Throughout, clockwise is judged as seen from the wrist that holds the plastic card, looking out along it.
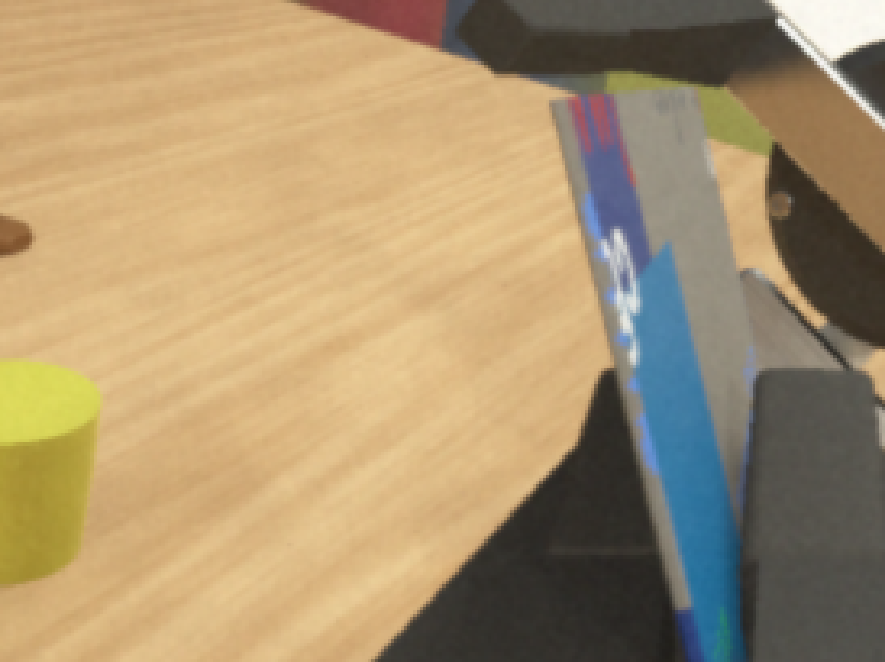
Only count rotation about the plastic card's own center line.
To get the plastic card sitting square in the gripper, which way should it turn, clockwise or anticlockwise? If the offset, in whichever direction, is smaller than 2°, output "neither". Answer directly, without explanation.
Clockwise
